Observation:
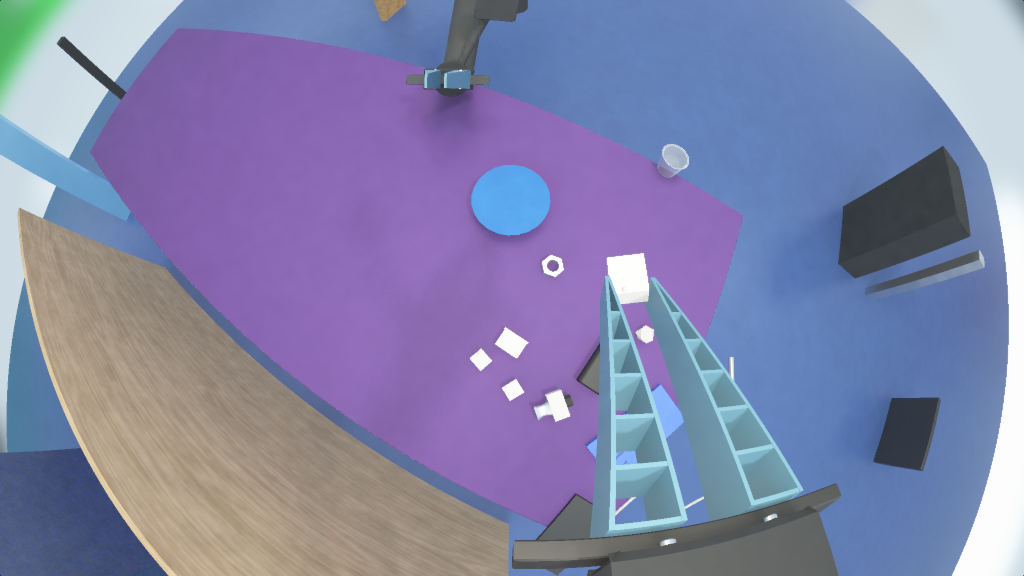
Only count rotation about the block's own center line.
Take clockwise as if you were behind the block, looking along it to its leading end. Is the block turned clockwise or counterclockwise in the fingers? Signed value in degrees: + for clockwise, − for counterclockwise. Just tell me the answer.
-18.1
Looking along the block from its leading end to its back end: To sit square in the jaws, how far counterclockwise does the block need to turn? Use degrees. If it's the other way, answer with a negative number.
18.1
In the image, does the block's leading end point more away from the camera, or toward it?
Away
